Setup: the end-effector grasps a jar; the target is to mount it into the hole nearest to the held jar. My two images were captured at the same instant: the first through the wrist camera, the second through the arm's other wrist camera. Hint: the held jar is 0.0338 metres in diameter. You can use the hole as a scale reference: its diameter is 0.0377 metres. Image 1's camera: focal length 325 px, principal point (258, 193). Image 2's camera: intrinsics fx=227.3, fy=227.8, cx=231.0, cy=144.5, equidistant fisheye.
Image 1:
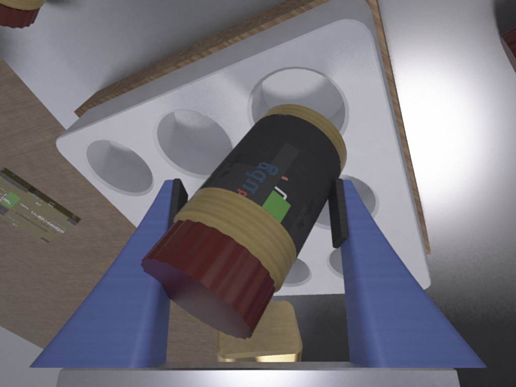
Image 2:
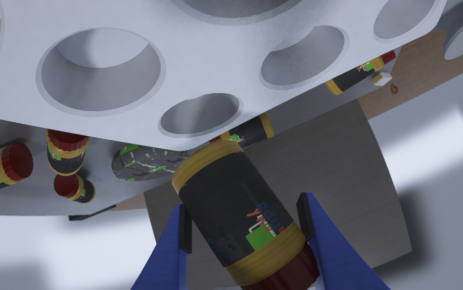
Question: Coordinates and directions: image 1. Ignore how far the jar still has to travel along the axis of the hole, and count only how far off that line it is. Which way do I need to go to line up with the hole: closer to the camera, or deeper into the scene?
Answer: Deeper into the scene.

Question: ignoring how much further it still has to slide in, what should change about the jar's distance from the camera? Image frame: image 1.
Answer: make it farther

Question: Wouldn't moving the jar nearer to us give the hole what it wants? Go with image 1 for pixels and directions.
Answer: No

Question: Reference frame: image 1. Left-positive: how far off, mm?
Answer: -4.3 mm

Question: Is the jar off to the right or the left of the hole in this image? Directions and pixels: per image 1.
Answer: The right

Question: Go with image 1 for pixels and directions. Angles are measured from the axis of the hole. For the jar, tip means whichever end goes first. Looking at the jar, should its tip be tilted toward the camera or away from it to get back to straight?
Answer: away

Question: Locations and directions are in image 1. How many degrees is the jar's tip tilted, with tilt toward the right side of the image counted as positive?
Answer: 16°

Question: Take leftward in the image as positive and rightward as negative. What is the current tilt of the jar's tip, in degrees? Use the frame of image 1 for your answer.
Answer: -16°
